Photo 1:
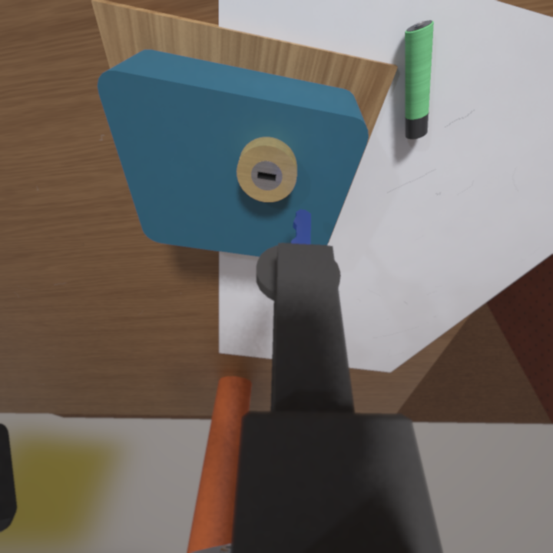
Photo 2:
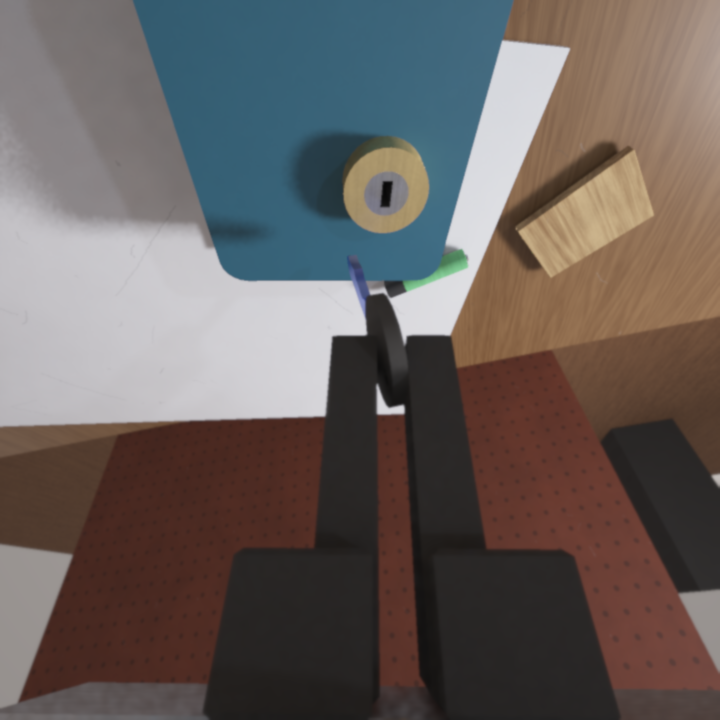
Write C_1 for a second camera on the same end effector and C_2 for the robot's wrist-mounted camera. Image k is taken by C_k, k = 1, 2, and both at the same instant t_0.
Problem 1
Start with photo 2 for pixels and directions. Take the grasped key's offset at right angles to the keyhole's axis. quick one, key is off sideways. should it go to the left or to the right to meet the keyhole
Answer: to the right

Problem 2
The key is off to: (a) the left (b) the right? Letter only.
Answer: a

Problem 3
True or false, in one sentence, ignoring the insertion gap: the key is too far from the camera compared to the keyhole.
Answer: True, it is too far from the camera.

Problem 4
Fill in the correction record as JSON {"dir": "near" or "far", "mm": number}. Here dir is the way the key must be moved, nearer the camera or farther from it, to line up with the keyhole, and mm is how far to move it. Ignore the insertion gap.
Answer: {"dir": "near", "mm": 15.6}

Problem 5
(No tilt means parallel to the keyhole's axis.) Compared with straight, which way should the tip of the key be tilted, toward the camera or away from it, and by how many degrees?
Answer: Toward the camera, 3°

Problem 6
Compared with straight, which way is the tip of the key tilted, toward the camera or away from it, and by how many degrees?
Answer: Away from the camera, 3°

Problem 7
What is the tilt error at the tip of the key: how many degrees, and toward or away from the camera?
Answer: 3° away from the camera

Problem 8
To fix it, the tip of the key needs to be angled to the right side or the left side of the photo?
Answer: It needs to be angled to the right side.

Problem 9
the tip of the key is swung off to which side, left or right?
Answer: left

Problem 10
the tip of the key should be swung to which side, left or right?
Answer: right

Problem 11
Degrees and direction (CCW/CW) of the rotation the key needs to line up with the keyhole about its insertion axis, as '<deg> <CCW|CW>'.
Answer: 5 CW

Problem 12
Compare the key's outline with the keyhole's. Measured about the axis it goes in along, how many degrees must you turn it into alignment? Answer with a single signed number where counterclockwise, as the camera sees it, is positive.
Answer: -5 degrees
